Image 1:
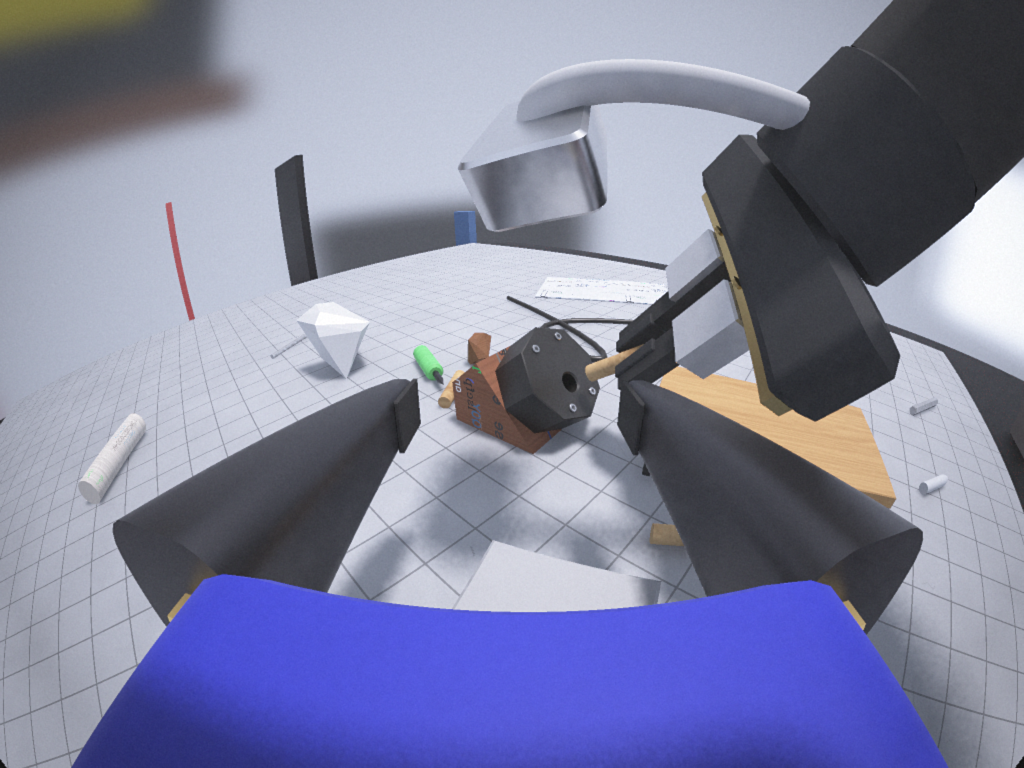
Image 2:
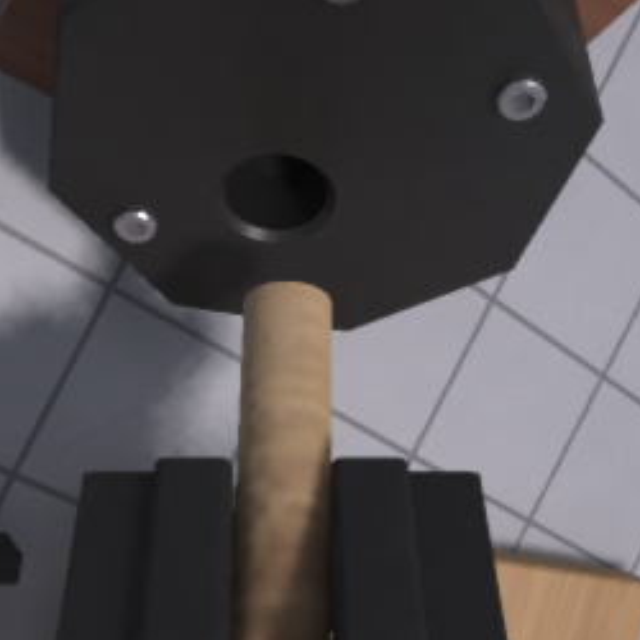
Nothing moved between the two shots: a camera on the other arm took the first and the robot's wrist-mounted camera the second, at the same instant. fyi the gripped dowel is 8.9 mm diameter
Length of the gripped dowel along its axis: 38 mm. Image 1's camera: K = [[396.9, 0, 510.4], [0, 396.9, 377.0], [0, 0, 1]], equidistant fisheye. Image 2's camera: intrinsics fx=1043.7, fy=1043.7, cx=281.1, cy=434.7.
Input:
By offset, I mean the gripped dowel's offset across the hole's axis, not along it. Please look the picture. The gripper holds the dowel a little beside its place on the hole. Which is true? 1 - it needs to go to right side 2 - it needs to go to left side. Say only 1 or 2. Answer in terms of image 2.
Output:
2
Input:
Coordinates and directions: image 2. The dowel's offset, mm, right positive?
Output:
1.4 mm
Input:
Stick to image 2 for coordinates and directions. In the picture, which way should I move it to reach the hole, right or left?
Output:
left
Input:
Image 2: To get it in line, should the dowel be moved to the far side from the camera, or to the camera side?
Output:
To the camera side, 2.2 mm.
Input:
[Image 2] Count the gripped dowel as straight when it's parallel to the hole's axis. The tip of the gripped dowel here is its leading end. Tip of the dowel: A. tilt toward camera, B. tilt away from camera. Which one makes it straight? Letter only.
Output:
B
